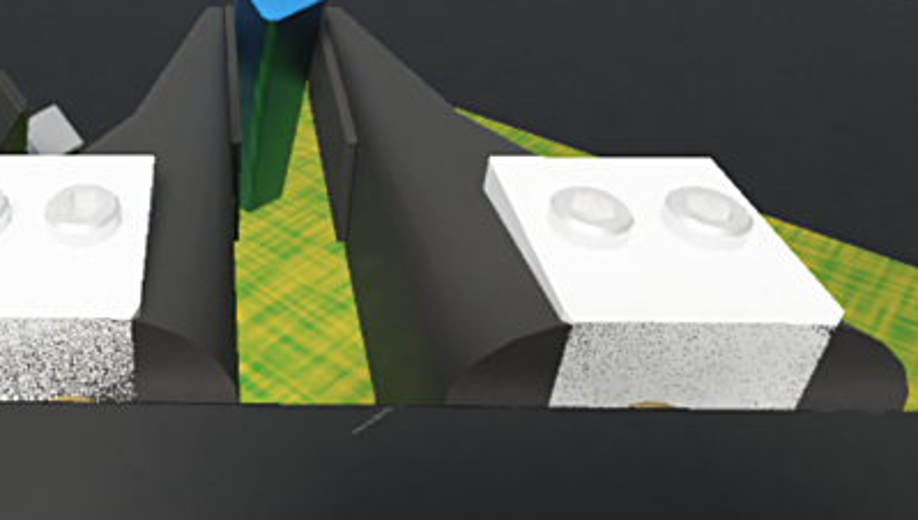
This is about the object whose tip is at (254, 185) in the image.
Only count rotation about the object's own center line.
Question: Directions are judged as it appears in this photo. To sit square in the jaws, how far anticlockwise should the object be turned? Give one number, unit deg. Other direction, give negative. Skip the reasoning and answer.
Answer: -28

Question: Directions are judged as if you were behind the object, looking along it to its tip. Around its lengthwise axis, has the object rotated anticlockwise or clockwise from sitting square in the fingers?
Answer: anticlockwise

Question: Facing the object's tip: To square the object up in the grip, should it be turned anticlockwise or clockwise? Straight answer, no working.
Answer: anticlockwise

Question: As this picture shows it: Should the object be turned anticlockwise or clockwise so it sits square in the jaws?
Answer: clockwise
